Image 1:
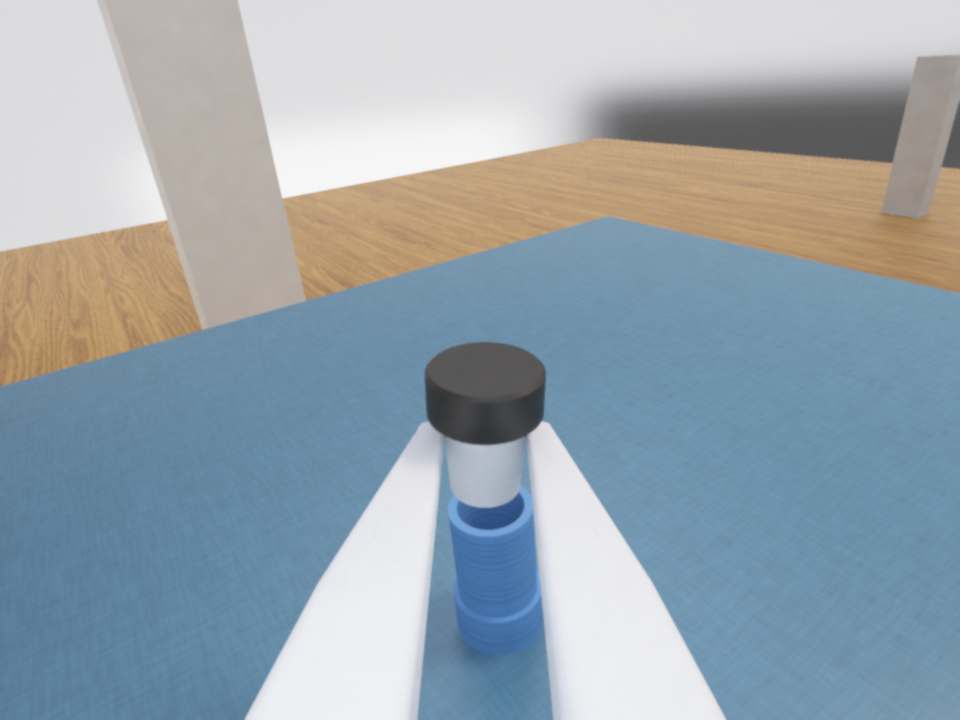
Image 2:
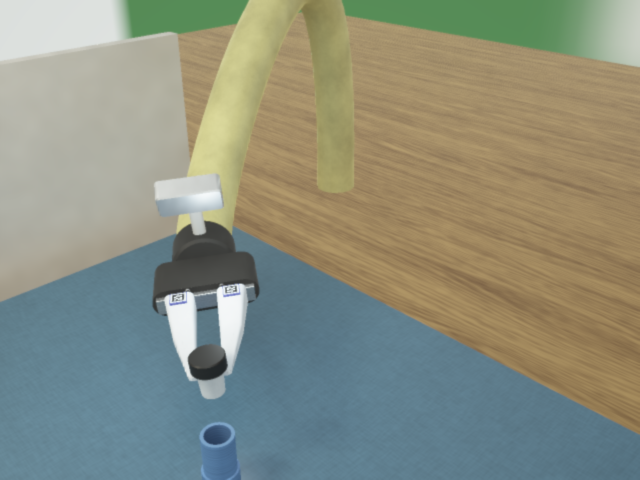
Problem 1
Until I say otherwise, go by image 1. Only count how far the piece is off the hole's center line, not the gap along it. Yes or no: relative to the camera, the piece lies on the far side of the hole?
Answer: No
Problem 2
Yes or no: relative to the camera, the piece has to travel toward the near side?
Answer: No
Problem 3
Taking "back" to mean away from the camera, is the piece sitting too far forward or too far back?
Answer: too far forward
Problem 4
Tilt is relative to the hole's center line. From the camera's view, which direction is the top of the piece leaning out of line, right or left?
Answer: Right
